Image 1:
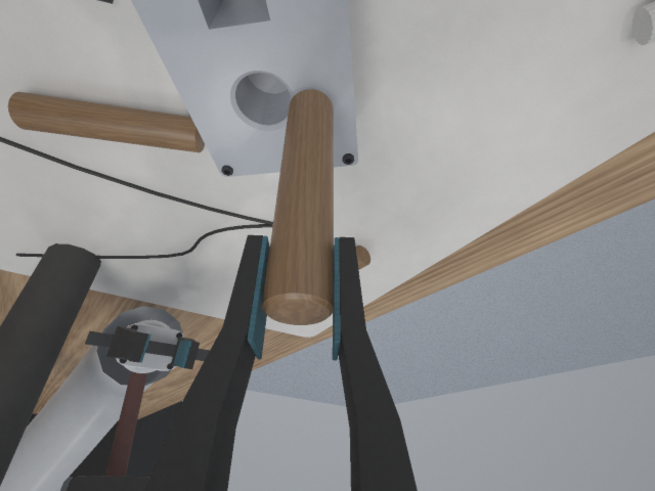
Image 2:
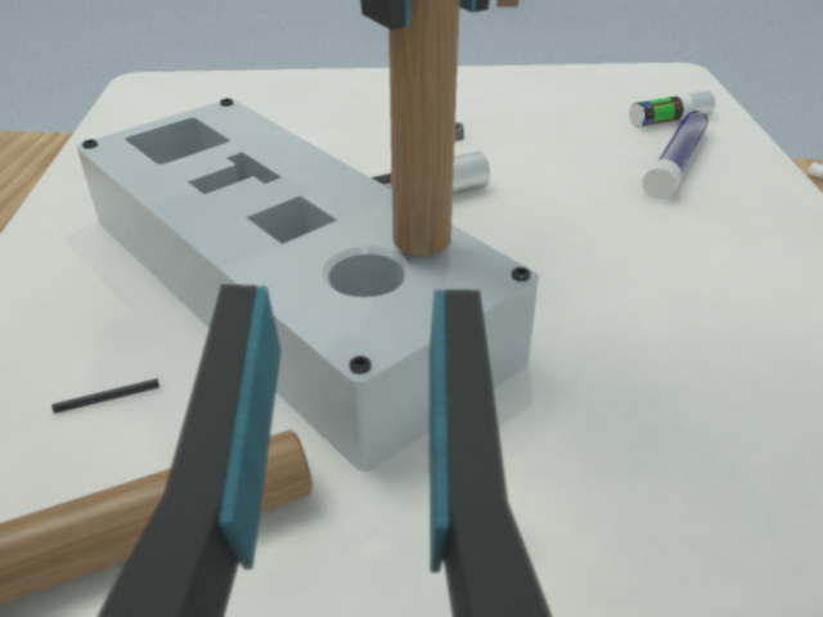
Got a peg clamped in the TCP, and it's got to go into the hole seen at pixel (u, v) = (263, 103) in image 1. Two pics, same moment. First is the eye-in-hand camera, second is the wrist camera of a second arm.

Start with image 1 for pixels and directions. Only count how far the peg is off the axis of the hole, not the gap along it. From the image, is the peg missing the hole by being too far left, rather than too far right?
No
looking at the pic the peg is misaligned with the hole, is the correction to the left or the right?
to the left
